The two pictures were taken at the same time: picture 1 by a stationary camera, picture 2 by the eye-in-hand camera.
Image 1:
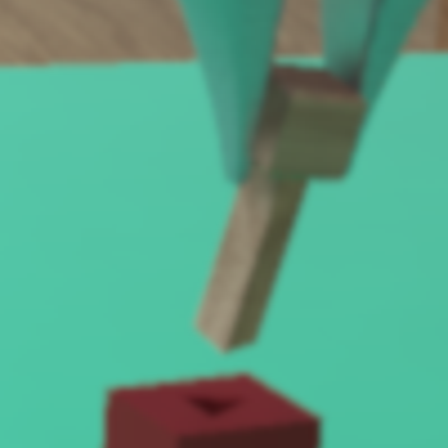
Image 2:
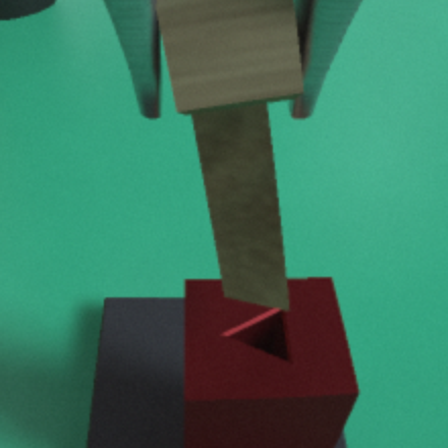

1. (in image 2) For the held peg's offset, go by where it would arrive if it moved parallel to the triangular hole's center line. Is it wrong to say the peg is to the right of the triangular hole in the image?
Yes
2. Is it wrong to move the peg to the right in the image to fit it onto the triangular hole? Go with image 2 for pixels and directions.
No
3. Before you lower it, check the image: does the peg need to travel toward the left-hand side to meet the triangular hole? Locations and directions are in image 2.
No
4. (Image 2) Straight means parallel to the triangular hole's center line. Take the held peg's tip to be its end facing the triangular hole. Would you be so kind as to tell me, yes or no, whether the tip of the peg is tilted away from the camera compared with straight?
No
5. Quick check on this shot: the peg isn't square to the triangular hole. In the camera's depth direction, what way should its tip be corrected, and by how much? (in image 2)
Away from the camera, 7°
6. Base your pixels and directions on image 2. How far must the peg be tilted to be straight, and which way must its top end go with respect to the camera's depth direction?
7 degrees, top end toward the camera
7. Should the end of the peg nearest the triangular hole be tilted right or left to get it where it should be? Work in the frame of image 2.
left
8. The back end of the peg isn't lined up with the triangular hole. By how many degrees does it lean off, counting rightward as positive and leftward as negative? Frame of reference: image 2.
-12°
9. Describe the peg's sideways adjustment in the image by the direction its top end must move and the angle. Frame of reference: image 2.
Right, 12°
